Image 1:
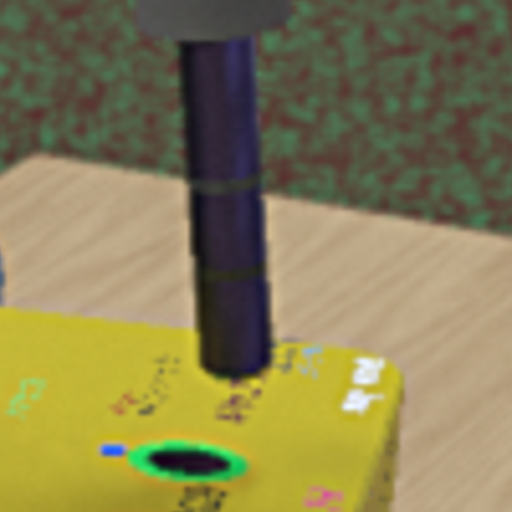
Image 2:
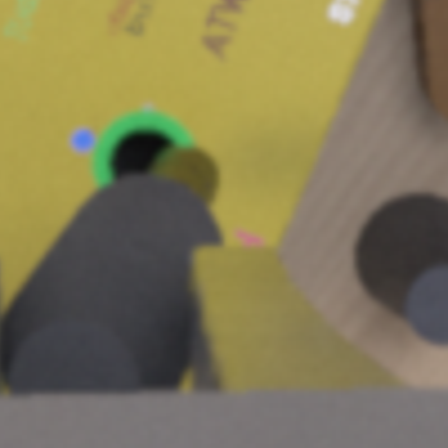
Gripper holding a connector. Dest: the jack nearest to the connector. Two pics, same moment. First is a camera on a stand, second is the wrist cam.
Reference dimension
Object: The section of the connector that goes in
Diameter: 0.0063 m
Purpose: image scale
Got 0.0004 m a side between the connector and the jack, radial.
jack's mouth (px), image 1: (188, 462)
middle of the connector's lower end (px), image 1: (237, 373)
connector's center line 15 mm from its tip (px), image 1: (225, 199)
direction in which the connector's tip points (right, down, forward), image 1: [0.09, 0.92, 0.38]
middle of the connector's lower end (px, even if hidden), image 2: (186, 177)
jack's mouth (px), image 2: (145, 163)
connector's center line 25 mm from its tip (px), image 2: (153, 239)
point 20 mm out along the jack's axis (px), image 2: (150, 212)
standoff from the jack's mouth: 7.6 mm
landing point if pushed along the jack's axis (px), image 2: (183, 159)
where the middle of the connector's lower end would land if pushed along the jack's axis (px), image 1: (229, 460)

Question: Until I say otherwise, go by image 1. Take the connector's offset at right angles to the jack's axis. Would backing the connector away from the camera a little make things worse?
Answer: Yes

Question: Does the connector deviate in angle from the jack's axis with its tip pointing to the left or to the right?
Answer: right

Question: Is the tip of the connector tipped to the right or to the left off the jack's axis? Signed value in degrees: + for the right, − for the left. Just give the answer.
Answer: 8

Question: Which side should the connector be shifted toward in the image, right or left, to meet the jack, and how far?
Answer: Left, 3.4 mm

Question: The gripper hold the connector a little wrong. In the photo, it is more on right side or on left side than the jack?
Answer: Right side
